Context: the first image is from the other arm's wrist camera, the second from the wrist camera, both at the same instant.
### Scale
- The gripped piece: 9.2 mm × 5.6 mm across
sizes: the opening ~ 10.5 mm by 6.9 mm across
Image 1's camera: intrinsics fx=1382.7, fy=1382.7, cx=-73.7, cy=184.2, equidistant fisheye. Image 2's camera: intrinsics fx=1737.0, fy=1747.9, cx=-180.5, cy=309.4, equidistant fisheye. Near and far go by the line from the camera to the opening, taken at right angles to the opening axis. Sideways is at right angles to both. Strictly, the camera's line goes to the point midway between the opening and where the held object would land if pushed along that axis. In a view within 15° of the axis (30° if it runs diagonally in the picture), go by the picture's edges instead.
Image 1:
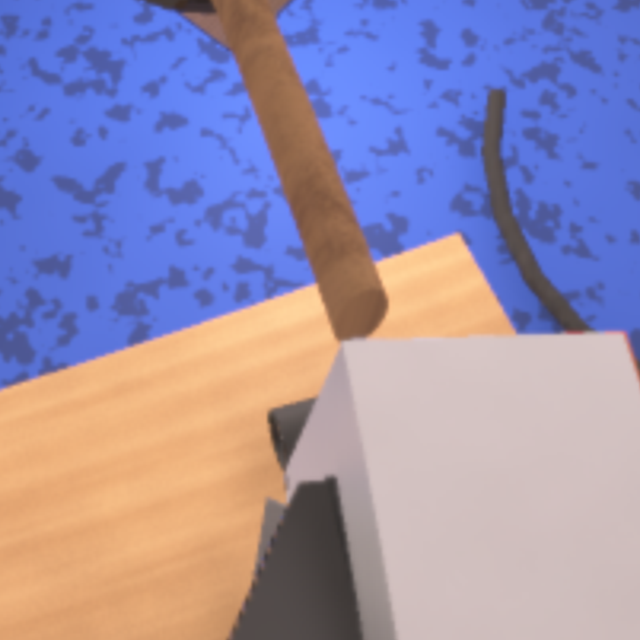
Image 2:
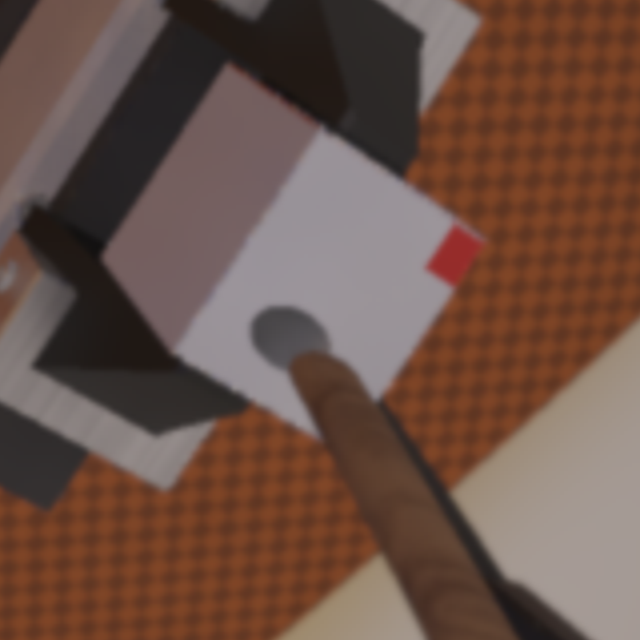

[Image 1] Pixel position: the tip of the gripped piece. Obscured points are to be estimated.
[360, 317]
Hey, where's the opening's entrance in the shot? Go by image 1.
[383, 415]
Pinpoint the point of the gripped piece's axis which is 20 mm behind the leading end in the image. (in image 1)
[306, 171]
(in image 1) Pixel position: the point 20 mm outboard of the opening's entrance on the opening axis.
[347, 249]
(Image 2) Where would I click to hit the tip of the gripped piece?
[326, 381]
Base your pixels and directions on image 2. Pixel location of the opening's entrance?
[291, 340]
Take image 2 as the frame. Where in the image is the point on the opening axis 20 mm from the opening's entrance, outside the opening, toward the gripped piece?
[359, 415]
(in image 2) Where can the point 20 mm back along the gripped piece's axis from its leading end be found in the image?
[382, 479]
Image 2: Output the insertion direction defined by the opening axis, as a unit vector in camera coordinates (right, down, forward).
[-0.09, -0.34, 0.93]
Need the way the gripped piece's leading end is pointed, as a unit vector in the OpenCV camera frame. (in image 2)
[0.00, -0.40, 0.92]
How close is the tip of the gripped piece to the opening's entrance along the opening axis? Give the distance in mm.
11.6 mm
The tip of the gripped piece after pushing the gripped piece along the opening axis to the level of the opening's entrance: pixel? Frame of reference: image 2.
[288, 339]
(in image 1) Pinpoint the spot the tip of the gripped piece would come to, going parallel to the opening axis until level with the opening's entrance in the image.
[382, 417]
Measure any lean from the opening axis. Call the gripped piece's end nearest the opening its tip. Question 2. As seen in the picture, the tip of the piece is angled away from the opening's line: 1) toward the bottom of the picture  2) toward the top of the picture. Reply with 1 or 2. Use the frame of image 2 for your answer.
2
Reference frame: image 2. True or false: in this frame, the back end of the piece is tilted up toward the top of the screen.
False
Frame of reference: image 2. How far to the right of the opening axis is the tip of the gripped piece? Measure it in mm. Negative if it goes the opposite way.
-0.3
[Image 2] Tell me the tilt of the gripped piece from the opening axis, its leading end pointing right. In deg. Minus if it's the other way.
5
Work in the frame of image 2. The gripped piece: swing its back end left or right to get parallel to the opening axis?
Right
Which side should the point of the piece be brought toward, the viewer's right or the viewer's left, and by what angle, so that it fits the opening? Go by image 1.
The viewer's left, 6°
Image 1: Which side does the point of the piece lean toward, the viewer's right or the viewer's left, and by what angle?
The viewer's right, 6°
